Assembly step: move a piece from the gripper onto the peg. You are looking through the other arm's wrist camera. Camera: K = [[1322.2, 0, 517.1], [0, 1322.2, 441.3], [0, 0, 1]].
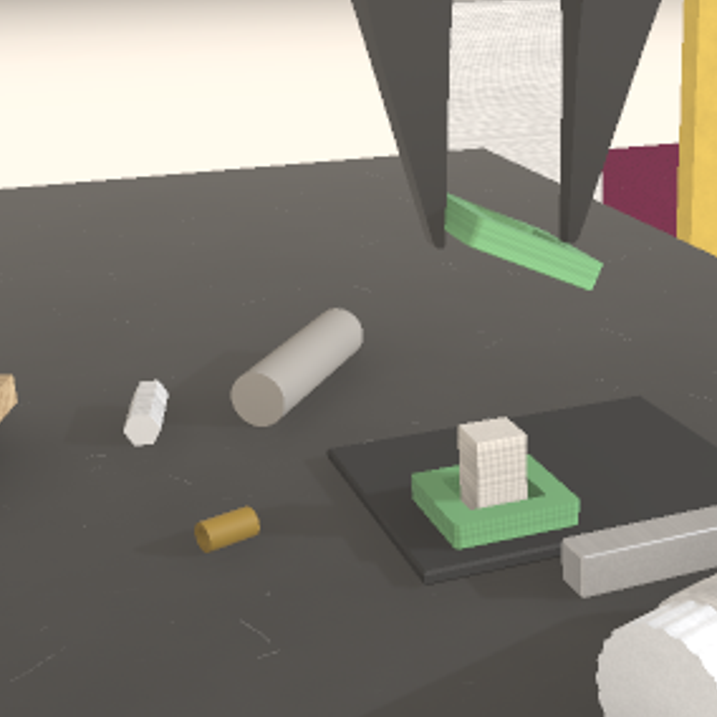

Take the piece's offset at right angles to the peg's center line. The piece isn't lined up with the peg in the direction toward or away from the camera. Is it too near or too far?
Too near
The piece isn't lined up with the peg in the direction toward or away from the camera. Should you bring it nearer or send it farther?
Farther
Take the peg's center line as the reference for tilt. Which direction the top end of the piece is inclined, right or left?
It is inclined to the right.
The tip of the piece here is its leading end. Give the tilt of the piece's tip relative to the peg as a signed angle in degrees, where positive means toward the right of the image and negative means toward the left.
-24°
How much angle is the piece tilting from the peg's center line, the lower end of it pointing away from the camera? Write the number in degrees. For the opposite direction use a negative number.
-9
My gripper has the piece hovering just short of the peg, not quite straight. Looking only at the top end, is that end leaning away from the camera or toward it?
Away from the camera.
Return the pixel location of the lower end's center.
(504,251)
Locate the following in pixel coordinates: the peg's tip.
(491,429)
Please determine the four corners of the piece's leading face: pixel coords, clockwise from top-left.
(417,212), (535,256), (593,292), (468,246)
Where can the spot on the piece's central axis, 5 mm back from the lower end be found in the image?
(512,231)
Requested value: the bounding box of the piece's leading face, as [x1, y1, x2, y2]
[417, 212, 593, 292]
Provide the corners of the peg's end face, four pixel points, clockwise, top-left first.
(457,425), (505,416), (526,434), (477,443)
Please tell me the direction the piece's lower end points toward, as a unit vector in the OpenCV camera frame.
[-0.38, 0.90, 0.21]
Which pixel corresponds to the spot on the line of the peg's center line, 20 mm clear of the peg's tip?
(489,354)
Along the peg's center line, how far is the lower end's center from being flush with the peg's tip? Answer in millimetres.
47.4 mm
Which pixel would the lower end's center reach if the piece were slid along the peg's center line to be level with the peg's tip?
(507,437)
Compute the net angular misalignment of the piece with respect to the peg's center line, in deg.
25
